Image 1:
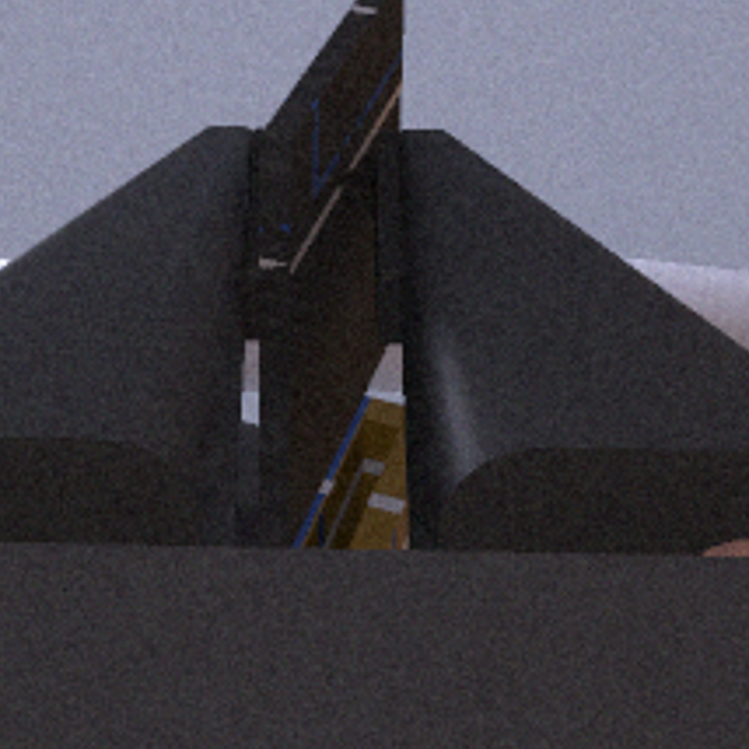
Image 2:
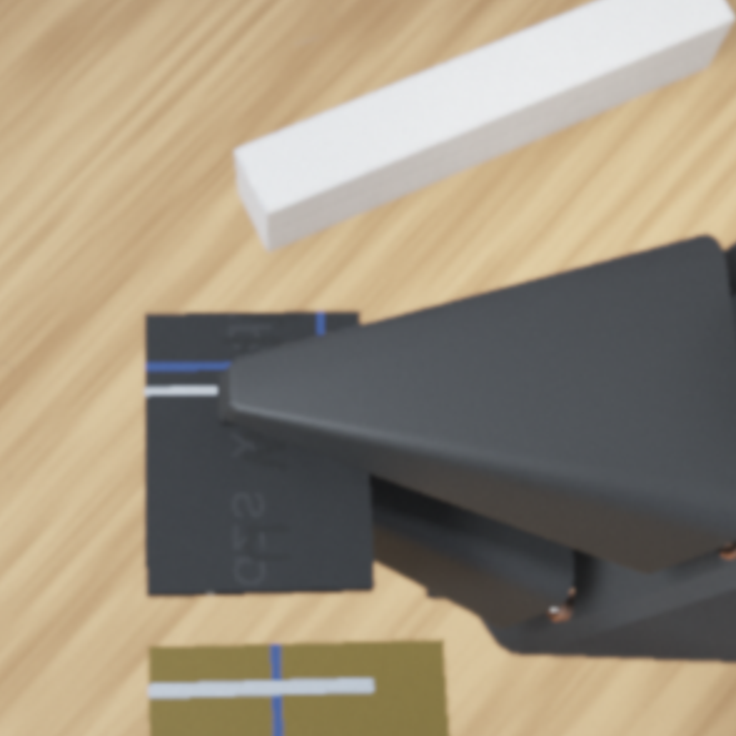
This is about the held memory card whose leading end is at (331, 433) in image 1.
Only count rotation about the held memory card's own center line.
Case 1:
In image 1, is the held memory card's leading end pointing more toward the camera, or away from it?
away
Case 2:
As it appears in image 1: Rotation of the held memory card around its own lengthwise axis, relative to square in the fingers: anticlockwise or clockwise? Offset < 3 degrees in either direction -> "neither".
clockwise
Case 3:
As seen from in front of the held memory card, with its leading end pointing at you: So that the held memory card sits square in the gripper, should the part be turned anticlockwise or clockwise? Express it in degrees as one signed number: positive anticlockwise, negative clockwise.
-19
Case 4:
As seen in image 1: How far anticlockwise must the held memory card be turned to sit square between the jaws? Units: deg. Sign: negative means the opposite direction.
19
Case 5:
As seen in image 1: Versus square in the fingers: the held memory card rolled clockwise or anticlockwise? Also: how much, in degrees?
19 degrees clockwise
